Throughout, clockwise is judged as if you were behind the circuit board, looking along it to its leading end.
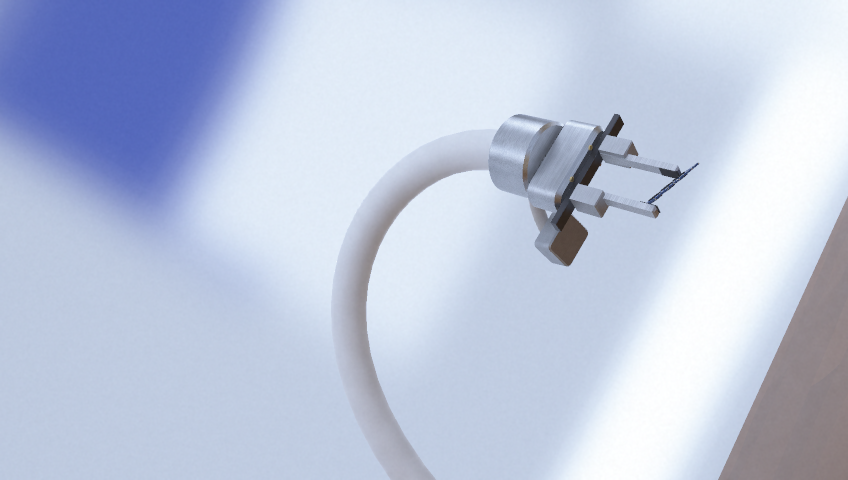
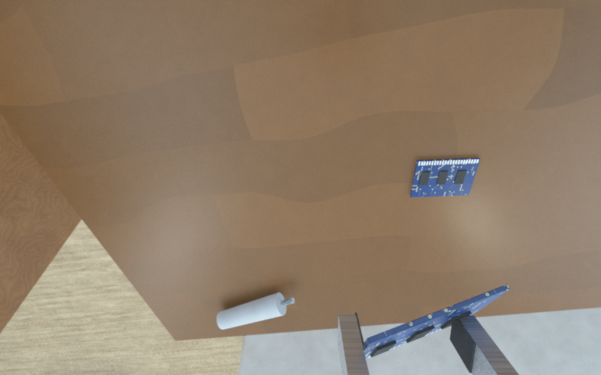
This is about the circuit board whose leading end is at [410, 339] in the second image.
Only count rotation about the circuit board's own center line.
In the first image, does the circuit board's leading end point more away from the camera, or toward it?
toward
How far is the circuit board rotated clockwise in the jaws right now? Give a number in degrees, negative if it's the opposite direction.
-20
